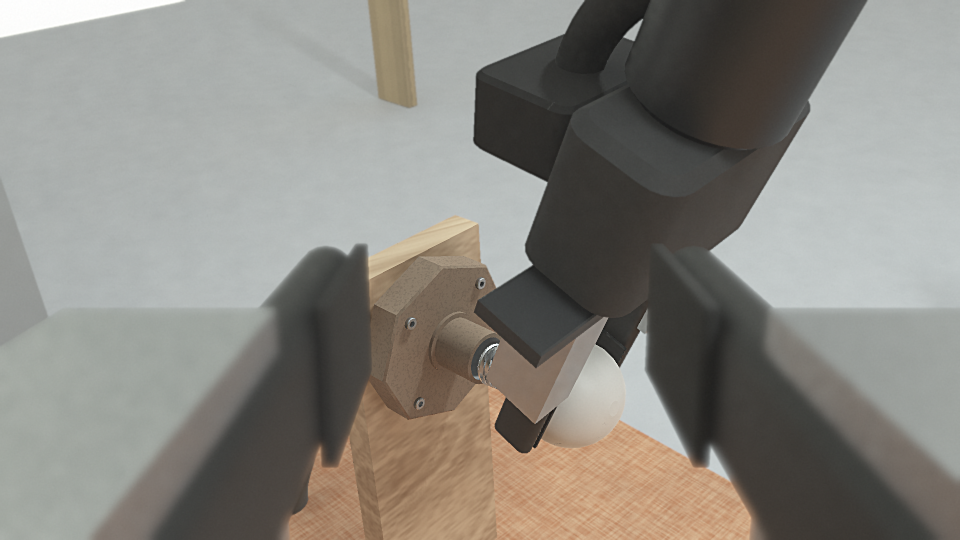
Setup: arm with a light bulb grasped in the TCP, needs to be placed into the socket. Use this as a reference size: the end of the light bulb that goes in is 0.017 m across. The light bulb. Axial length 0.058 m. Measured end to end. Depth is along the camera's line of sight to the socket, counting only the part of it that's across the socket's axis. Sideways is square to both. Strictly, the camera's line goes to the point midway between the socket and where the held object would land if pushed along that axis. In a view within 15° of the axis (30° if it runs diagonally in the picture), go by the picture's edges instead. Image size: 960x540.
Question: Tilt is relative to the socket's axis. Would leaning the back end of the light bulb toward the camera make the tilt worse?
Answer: Yes
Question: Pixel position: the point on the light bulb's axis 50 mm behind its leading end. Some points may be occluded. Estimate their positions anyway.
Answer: (594, 401)
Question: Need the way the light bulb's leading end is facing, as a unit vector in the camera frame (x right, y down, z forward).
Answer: [-0.70, -0.18, 0.68]
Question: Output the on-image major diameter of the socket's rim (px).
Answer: 46 px
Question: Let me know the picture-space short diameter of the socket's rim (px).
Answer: 26 px
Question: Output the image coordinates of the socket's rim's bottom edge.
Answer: (476, 379)
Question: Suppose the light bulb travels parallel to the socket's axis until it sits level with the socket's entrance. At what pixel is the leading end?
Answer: (486, 361)
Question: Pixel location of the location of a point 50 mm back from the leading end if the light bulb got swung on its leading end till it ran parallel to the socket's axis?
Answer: (596, 416)
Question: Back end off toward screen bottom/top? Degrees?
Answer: Toward screen top, 5°
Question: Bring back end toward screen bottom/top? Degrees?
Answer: Toward screen bottom, 5°
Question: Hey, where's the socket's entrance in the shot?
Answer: (486, 358)
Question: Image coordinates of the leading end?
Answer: (491, 364)
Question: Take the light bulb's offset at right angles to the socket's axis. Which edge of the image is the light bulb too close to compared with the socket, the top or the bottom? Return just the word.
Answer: bottom
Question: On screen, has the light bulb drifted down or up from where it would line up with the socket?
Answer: Down
